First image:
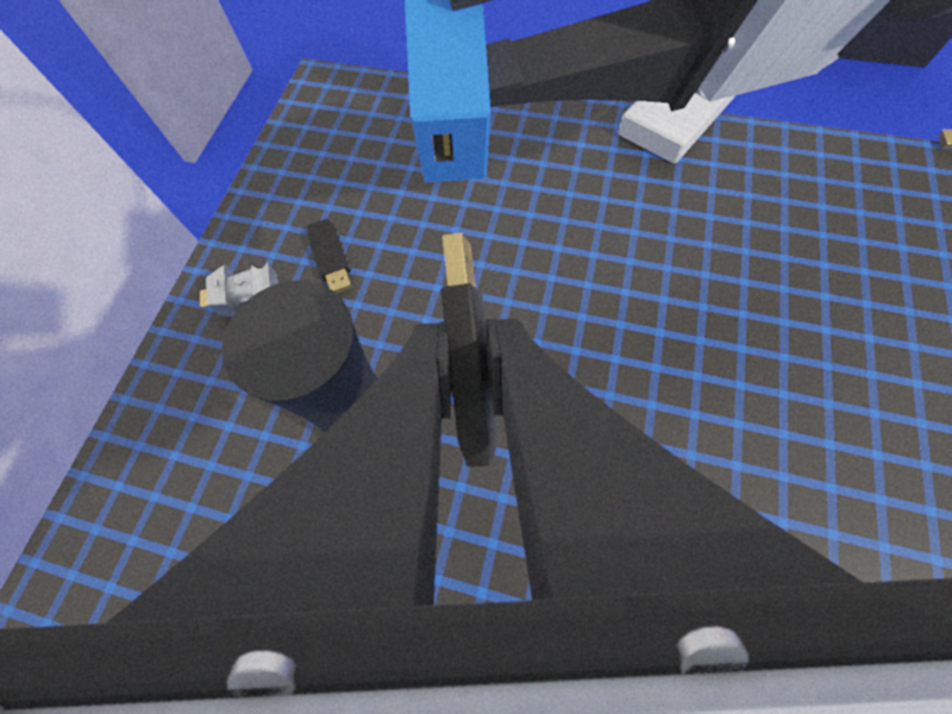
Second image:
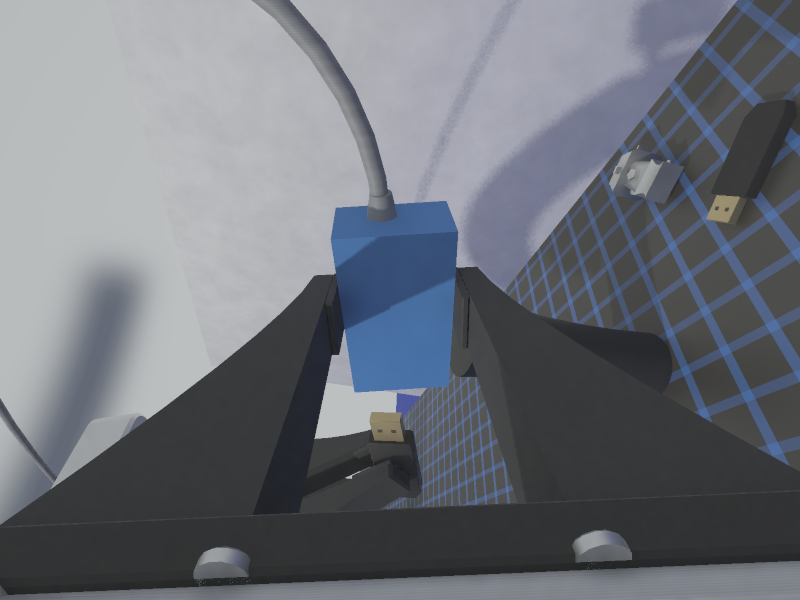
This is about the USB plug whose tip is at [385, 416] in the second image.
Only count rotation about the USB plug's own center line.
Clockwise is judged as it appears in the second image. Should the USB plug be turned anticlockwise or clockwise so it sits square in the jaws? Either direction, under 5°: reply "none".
anticlockwise
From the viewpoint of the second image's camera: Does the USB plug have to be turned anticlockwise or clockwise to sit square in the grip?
anticlockwise
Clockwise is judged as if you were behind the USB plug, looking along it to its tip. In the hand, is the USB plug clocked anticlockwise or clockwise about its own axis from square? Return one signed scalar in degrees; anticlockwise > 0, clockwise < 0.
10.4
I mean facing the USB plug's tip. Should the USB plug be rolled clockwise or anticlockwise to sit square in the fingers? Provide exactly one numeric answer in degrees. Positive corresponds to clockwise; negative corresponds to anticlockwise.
-10.4
